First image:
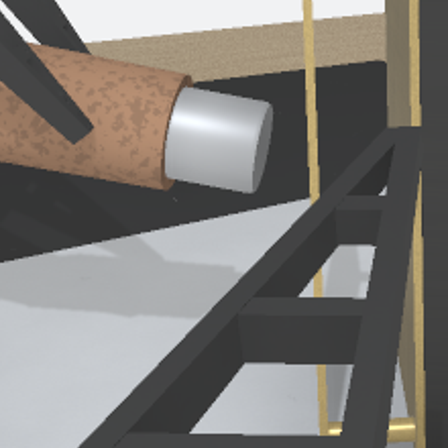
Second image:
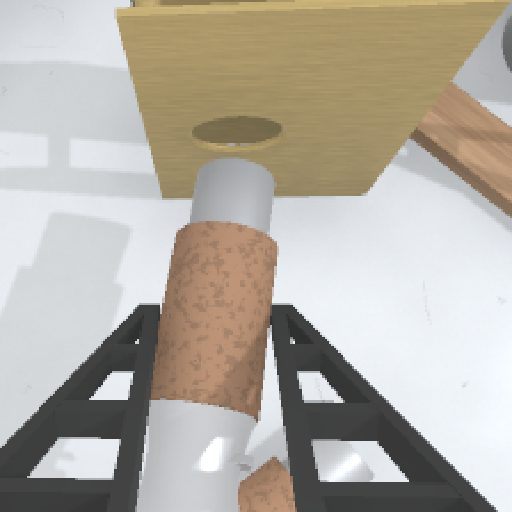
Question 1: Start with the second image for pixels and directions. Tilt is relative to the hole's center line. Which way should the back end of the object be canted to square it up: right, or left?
It should be canted right.
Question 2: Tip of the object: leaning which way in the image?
Right
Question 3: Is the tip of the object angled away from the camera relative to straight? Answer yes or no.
yes
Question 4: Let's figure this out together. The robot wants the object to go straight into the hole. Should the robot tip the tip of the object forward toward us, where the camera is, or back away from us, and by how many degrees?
Forward toward us, 11.4 degrees.
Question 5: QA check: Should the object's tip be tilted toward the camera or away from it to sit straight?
The tip should be tilted 11.4° toward the camera.
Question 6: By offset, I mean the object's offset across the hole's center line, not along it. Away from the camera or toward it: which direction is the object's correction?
Toward the camera.
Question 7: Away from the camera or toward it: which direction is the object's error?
Away from the camera.
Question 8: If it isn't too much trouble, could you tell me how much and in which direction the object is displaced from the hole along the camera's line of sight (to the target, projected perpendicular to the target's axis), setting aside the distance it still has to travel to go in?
4 mm away from the camera
